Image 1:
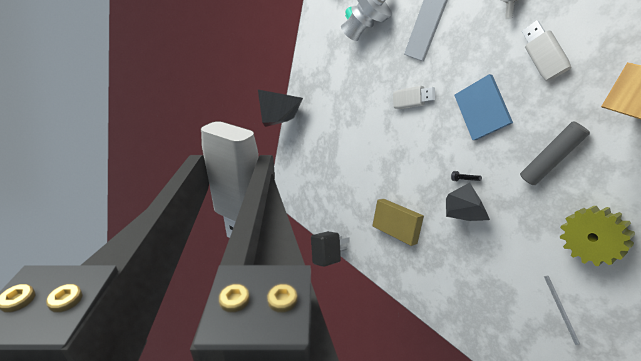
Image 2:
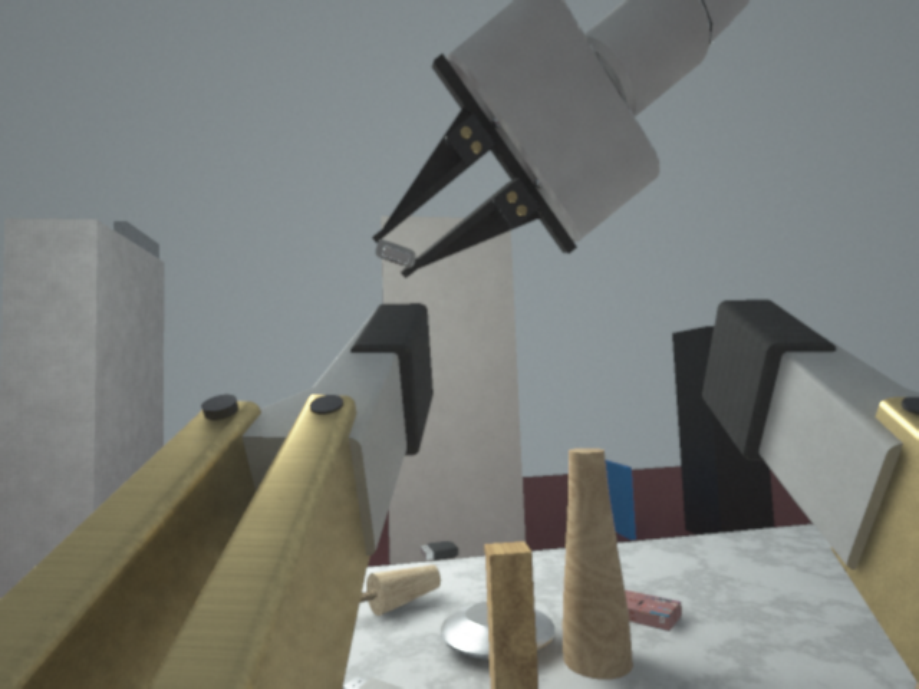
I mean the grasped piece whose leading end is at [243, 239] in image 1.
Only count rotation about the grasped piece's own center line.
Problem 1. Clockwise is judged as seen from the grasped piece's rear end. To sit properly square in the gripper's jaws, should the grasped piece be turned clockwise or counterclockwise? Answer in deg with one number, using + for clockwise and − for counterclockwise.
-32
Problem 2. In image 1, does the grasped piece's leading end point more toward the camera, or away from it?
away
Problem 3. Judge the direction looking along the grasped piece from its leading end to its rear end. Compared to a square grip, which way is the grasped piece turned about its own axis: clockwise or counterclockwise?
counterclockwise
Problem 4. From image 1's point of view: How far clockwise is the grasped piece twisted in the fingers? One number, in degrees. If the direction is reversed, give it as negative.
32
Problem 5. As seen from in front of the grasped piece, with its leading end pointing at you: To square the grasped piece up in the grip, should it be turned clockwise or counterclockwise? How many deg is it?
32° clockwise
